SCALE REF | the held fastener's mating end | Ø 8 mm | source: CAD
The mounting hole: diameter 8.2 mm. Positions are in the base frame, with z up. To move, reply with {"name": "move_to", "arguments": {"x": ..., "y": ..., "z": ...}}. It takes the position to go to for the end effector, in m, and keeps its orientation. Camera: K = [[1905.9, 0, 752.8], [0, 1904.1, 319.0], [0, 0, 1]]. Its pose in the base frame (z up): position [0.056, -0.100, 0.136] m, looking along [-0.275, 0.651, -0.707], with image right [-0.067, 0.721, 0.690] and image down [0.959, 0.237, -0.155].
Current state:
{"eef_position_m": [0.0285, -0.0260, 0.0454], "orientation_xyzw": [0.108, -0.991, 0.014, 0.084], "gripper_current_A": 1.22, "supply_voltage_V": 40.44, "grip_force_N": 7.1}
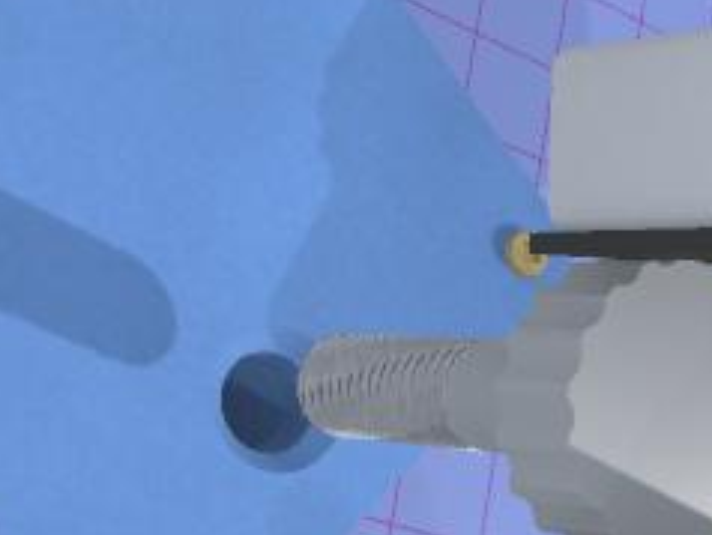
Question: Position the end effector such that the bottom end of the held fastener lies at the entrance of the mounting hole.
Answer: {"name": "move_to", "arguments": {"x": 0.0285, "y": -0.0261, "z": 0.0365}}

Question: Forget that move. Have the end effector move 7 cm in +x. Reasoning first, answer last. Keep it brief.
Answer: Now at [0.0285, -0.0260, 0.0454]
Move by [0.0700, 0.0000, 0.0000]
x: 0.0285 + 0.0700 = 0.0985
y: -0.0260 + 0.0000 = -0.0260
z: 0.0454 + 0.0000 = 0.0454
=> {"name": "move_to", "arguments": {"x": 0.0985, "y": -0.0260, "z": 0.0454}}
